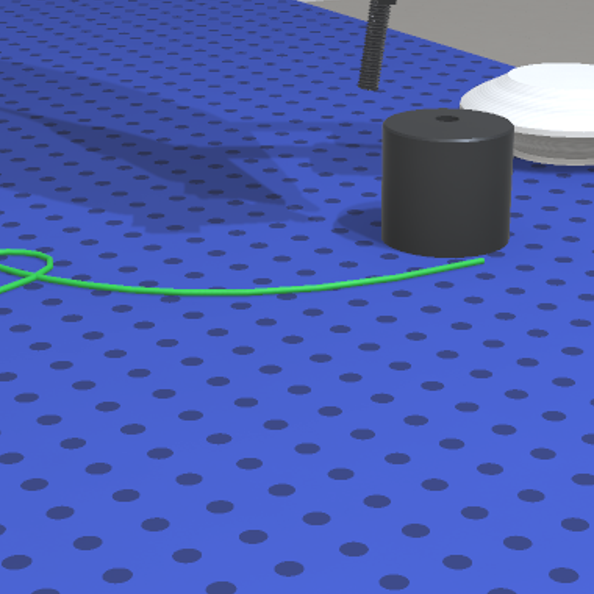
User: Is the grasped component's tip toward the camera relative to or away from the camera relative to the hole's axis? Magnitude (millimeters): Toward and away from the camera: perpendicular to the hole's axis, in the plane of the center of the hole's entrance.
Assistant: Unclear from this view: probably between 11.0 mm toward and 0.0 mm. I'd look again from closer, or from another side.
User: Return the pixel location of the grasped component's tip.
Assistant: (367, 87)
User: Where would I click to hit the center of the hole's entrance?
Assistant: (447, 118)
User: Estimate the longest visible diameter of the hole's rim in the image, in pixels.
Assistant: 24 px
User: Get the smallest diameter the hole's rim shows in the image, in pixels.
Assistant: 6 px
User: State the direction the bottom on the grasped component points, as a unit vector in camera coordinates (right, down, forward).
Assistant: [-0.15, 0.91, 0.40]
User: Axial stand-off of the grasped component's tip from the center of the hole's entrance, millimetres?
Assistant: 11.7 mm
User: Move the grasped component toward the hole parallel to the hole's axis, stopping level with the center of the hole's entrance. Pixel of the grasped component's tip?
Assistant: (367, 119)
